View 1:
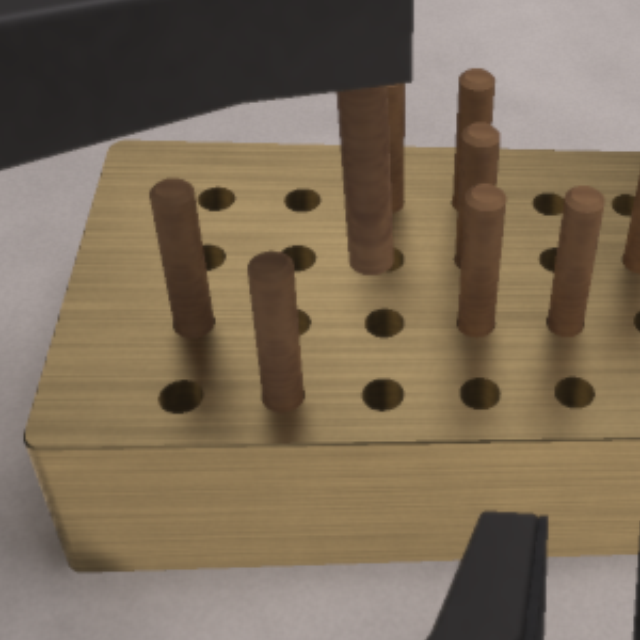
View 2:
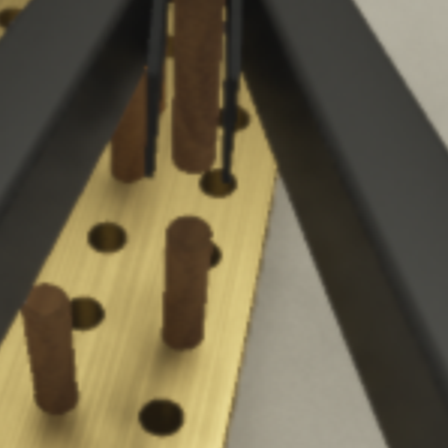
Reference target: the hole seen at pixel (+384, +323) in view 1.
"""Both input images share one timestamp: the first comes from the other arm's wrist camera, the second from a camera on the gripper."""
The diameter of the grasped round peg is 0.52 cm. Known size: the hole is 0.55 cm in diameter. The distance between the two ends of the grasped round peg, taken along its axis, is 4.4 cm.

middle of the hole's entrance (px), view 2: [107, 237]
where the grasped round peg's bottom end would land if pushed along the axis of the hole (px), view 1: [373, 385]
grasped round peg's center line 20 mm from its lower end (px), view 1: [364, 129]
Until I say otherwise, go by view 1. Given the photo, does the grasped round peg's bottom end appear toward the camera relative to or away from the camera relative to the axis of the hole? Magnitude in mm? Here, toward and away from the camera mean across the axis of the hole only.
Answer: toward, 11.0 mm
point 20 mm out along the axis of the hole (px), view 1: [384, 215]
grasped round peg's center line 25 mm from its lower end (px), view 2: [198, 18]
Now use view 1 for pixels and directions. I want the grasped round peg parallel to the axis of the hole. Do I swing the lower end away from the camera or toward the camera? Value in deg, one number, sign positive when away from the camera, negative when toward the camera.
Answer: 1
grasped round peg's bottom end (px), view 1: [371, 264]
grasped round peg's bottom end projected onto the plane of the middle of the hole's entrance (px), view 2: [187, 260]
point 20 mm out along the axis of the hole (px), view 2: [104, 148]
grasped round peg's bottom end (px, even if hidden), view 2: [193, 161]
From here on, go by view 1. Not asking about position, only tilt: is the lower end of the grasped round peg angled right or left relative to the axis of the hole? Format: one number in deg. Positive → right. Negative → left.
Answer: 2
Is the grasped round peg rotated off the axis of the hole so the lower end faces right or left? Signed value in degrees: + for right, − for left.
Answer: 2
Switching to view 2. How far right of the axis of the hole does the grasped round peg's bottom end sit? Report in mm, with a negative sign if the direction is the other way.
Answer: 10.6
